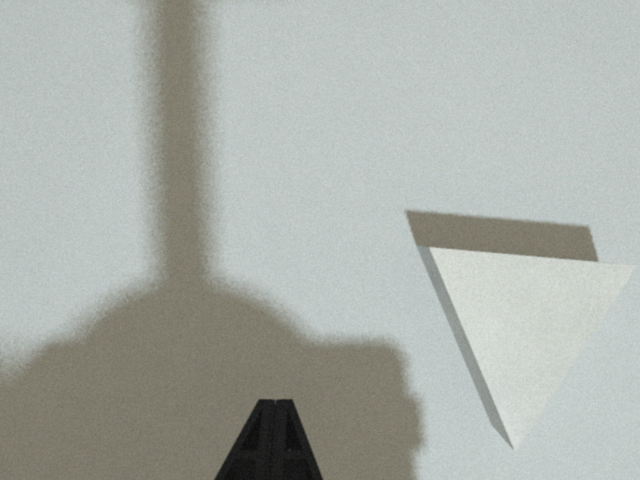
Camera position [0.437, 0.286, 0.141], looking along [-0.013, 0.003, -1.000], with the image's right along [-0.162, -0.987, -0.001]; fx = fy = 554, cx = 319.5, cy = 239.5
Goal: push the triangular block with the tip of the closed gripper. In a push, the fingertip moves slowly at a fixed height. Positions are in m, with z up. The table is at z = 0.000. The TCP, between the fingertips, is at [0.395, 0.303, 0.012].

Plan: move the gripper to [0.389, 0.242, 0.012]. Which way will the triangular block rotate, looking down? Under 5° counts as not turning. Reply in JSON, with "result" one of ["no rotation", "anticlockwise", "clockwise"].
{"result": "anticlockwise"}

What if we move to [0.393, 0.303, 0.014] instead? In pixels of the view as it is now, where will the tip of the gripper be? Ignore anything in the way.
[277, 430]

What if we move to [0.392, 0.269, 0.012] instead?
[422, 407]
